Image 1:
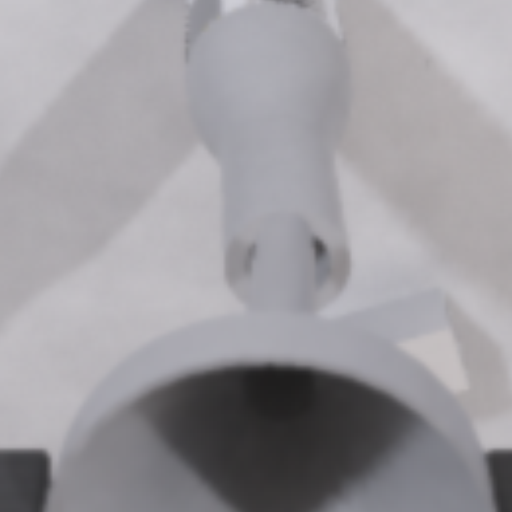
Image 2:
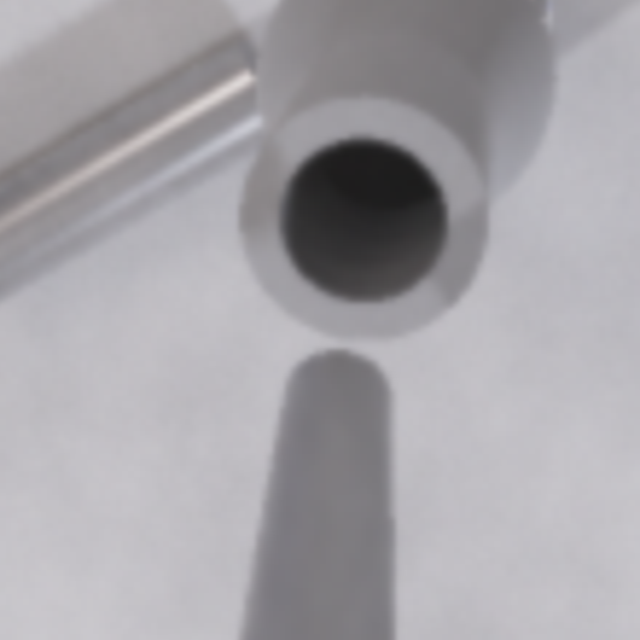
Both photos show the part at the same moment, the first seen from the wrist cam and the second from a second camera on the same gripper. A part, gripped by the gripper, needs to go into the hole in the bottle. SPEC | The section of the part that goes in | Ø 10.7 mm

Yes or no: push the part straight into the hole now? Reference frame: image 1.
No. Tilt the part's rear end 3.1° right and 8.2° away from the camera, pivoting on its tip. Move the part 11.7 mm away from the camera. Then slide it straight in.
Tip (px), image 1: (285, 237)
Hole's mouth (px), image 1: (287, 265)
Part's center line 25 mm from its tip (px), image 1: (282, 306)
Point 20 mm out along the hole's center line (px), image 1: (294, 333)
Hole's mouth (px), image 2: (363, 220)
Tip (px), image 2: (337, 398)
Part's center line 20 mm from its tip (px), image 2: (327, 523)
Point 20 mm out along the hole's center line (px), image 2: (345, 282)
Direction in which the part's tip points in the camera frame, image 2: [-0.06, -0.35, 0.93]
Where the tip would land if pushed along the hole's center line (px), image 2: (348, 357)
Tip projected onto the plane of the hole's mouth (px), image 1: (281, 201)
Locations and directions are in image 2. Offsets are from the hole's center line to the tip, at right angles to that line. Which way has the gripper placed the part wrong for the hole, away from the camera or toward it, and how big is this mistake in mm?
Away from the camera, 11.6 mm.
